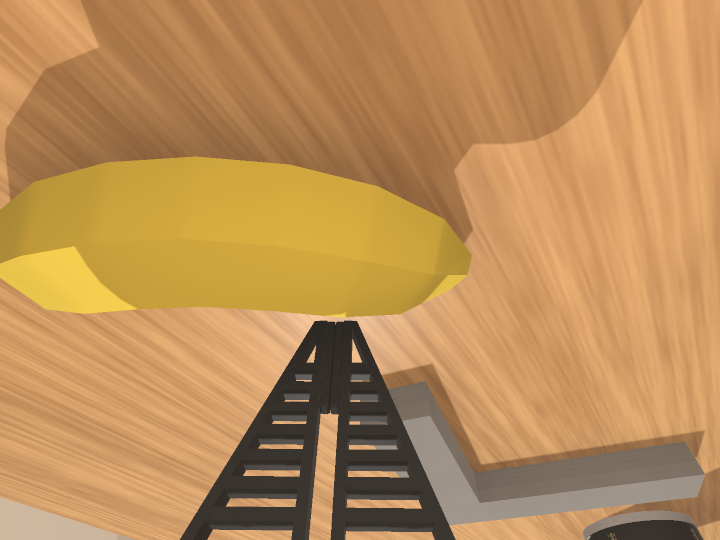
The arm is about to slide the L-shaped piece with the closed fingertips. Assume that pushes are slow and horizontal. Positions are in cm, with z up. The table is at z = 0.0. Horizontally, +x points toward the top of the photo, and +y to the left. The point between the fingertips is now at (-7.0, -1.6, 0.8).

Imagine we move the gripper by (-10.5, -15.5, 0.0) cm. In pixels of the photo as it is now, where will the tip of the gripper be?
(667, 474)

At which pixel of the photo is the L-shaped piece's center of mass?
(502, 474)

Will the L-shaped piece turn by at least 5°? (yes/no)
yes

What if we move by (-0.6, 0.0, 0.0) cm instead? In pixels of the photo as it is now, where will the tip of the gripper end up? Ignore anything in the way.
(337, 337)

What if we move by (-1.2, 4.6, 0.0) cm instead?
(199, 349)

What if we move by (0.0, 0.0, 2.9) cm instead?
(329, 412)

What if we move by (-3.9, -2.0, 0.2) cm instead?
(394, 398)
